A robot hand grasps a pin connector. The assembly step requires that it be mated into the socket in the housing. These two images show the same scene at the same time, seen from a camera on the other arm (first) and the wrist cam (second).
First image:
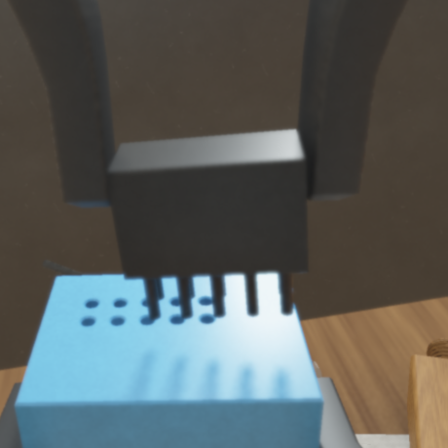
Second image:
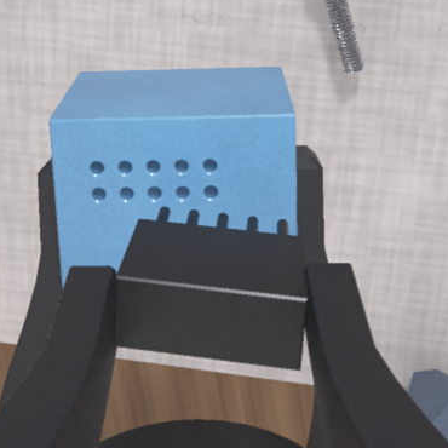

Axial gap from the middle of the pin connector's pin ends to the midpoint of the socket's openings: 6 mm
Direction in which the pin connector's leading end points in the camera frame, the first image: [0.13, 0.90, 0.42]

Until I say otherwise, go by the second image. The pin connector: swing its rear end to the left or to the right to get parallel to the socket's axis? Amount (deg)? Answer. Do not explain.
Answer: 4.6 degrees right

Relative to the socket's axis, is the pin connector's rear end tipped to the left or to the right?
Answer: Left
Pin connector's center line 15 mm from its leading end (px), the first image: [211, 221]
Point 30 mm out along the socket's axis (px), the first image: [137, 149]
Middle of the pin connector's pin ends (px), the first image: [220, 304]
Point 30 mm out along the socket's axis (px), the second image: [135, 271]
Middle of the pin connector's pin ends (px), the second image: [222, 231]
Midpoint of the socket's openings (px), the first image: [147, 310]
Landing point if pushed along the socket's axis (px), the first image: [220, 334]
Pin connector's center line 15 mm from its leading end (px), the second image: [214, 279]
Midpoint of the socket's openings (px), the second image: [153, 181]

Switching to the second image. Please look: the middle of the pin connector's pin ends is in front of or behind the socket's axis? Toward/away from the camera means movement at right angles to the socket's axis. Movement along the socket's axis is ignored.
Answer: Behind

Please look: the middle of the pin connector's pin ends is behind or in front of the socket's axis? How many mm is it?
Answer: 5 mm behind
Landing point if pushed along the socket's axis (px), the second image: [222, 215]

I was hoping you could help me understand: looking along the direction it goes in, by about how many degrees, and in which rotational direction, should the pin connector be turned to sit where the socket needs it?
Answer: 5.3° counterclockwise

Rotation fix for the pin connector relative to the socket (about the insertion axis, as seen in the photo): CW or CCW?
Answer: CCW

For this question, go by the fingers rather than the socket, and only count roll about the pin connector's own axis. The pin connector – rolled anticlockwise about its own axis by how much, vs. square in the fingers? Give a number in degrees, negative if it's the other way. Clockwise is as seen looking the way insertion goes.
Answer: -5.3

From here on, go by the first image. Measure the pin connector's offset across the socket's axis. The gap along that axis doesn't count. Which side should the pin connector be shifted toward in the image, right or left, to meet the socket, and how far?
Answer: Left, 12 mm

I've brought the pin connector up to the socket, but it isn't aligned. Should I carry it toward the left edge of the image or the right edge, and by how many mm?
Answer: The left edge, 12 mm
